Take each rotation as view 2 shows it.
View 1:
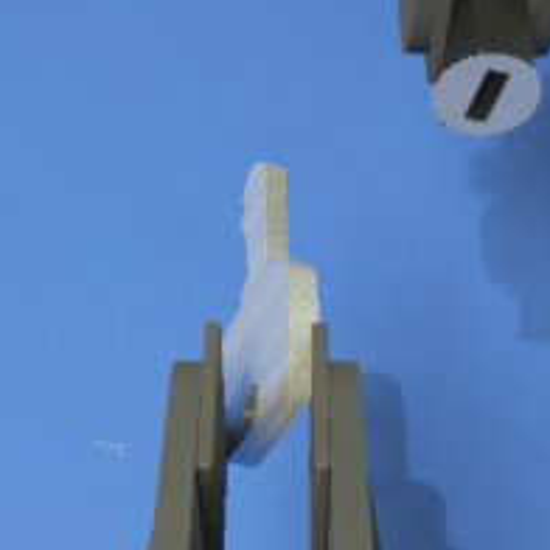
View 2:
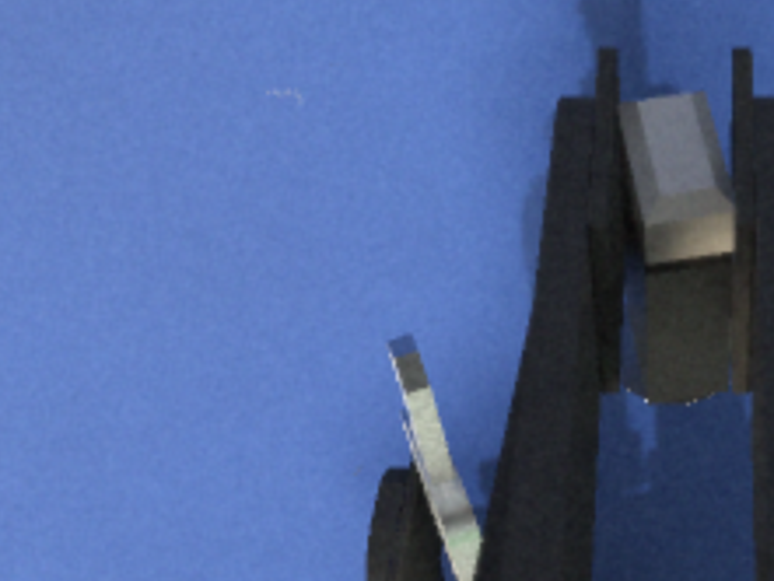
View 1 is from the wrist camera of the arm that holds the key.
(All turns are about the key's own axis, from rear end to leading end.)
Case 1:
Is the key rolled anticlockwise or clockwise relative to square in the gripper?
Anticlockwise
